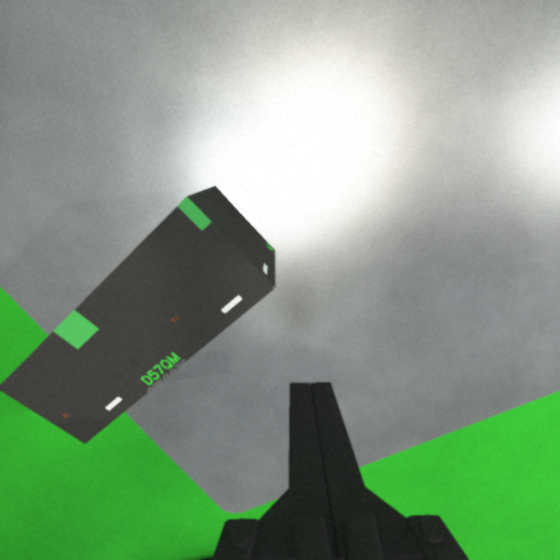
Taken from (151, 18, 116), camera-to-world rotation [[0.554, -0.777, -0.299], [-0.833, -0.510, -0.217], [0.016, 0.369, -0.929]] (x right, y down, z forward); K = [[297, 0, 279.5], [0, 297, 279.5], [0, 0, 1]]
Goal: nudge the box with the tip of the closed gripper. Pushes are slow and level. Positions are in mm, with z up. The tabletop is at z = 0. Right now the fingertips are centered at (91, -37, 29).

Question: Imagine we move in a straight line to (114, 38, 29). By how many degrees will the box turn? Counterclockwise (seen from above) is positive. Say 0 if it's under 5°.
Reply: 44

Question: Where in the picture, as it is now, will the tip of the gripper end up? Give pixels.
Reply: (147, 235)
